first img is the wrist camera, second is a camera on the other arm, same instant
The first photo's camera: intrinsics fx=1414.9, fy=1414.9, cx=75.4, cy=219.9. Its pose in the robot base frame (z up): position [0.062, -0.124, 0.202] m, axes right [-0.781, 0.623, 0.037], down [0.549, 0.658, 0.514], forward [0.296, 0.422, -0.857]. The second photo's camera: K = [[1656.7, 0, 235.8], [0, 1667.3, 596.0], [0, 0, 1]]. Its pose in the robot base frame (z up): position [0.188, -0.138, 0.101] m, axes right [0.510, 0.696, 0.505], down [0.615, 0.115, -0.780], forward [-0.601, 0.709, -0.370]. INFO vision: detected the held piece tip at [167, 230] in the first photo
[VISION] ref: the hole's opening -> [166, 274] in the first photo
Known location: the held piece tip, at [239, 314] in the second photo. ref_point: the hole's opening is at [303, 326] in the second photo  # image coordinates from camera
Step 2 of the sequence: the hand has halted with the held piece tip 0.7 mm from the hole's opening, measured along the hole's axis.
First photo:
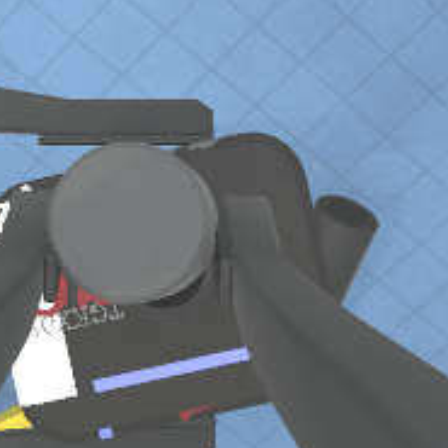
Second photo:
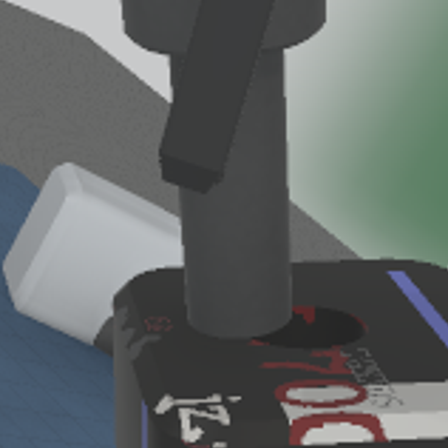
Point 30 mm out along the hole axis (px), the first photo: [174, 297]
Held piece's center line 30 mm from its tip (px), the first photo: [133, 223]
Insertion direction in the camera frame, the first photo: [0.04, -0.03, 1.00]
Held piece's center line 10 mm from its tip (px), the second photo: [233, 186]
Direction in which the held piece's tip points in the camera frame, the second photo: [0.05, 0.82, 0.58]
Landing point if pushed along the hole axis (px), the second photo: [239, 324]
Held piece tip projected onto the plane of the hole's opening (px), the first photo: [167, 230]
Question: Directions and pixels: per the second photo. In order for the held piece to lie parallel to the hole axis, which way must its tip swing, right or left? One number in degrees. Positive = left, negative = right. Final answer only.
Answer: 3
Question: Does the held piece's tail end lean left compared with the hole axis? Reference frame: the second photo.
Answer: Yes
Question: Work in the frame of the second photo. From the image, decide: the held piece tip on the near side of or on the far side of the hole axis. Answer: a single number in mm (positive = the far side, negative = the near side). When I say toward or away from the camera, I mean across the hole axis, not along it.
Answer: 0.3
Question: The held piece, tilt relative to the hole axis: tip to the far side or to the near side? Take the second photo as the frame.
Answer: Far side
